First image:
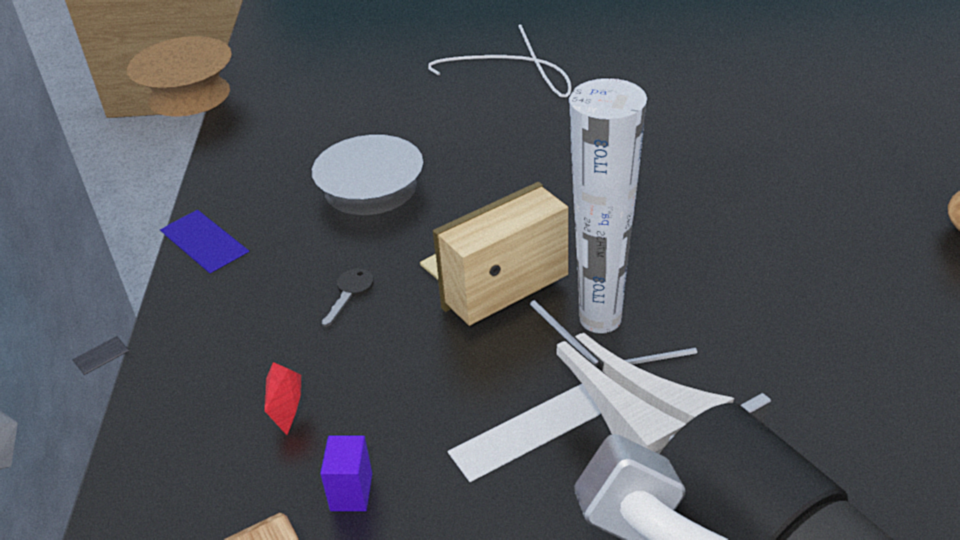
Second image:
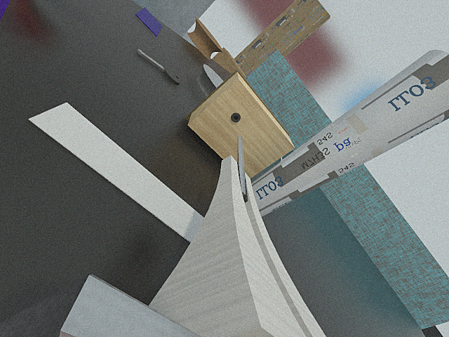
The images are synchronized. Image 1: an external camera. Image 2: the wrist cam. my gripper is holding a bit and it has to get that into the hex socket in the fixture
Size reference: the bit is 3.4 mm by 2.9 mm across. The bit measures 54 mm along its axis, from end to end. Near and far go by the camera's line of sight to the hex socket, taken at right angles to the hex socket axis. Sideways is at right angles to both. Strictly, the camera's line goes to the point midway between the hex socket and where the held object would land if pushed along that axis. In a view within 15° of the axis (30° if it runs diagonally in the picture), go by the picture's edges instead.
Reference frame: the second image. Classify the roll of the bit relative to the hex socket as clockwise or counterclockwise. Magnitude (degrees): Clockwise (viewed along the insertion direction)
Unclear from this view: probably between 51 degrees clockwise and 4 degrees counterclockwise. A closer look or another angle would help.
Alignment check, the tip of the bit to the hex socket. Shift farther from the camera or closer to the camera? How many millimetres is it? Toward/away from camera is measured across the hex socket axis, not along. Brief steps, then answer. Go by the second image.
The second image: tip at [239, 136], hex socket at [235, 117]
The first image: tip at [532, 302], hex socket at [495, 271]
Let g be the gap along the axis, d the offset away from the second image's camera, and s the offset to the right in the second image
s ≈ 1.2 mm
In the second image it looks 11.7 mm out along the axis: 0.37 g + 0.93 d - 0.01 s = 11.7
In the first image it looks 26.4 mm out along the axis: 0.77 g + 0.58 d - 0.26 s = 26.4
Solving: g = 36.0 mm, d = -1.7 mm
=> Farther, 1.7 mm
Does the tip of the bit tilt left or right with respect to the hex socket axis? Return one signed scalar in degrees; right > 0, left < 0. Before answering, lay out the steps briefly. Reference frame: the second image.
Tip at [239, 136]
50 mm back along its center line: [241, 187]
If it were straight, that would be at [245, 185]
The difference has a component of 4.4 px left
At about 2.22 px/mm, that's 4.4 / 2.22 = 2.0 mm
Its back end leans asin(2.0 / 50) = 2° that way, so its tip points right
=> 2
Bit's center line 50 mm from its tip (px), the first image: [591, 358]
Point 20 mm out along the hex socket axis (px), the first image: [516, 289]
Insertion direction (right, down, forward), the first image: [-0.56, -0.52, 0.64]
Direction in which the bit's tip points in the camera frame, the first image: [-0.56, -0.55, 0.61]
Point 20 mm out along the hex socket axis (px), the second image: [236, 128]
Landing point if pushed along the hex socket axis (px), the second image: [237, 116]
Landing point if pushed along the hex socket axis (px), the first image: [494, 269]
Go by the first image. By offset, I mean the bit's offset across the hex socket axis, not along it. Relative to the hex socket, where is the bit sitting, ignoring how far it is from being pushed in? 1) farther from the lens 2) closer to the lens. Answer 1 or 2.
2
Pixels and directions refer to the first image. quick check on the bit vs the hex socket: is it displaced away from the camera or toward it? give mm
toward the camera, 1.8 mm
